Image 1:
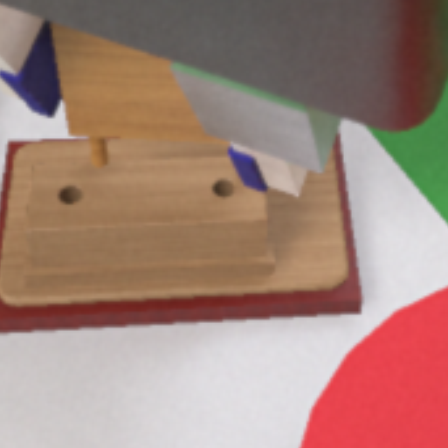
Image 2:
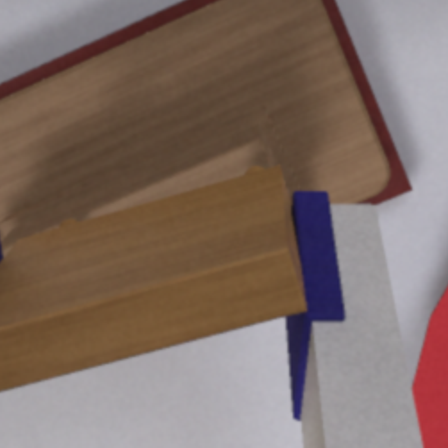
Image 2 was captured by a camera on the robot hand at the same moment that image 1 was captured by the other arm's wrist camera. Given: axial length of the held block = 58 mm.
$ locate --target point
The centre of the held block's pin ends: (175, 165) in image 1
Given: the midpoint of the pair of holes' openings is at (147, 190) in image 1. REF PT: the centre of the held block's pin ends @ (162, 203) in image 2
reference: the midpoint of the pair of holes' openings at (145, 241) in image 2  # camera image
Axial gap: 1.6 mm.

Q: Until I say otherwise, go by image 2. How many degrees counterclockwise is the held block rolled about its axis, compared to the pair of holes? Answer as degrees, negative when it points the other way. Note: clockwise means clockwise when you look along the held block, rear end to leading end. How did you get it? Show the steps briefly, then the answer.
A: Across its leading end, its midline runs from (61, 231) to (266, 173)
Matched to the pair of holes, that would run from (66, 243) to (262, 160)
So it's rolled about 7° clockwise
So: -7

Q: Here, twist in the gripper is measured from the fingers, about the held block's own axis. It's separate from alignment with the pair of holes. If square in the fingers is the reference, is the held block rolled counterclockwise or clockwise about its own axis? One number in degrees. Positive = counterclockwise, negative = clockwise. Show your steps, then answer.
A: Across its leading end, its midline runs from (61, 231) to (266, 173)
Square in the fingers, that would run from (54, 200) to (271, 205)
So it's rolled about 18° counterclockwise
So: 18

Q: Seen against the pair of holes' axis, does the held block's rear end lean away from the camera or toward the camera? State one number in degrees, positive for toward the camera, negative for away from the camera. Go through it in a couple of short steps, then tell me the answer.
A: If it were straight, the held block would be seen about 17° from end-on
It's seen about 17° from end-on
Its rear end leans 17 - 17 = 0°
So: 0

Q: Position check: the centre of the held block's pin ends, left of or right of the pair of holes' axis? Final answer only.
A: right

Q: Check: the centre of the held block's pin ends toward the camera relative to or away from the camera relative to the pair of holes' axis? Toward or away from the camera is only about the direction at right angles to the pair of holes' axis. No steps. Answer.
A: toward

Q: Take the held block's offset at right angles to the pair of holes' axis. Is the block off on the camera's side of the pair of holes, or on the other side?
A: the camera's side

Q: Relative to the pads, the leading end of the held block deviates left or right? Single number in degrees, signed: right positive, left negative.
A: 3
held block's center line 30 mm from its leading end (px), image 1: (169, 80)
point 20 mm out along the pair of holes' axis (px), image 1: (143, 135)
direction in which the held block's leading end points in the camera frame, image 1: [-0.04, 0.75, 0.67]
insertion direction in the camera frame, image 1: [-0.05, 0.75, 0.67]
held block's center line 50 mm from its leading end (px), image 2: (127, 304)
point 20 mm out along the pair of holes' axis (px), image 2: (132, 278)
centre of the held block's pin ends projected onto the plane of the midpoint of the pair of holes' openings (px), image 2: (163, 200)
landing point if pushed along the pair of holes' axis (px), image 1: (175, 169)

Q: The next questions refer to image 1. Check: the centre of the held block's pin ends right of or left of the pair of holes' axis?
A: right

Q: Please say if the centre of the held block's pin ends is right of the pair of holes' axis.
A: yes
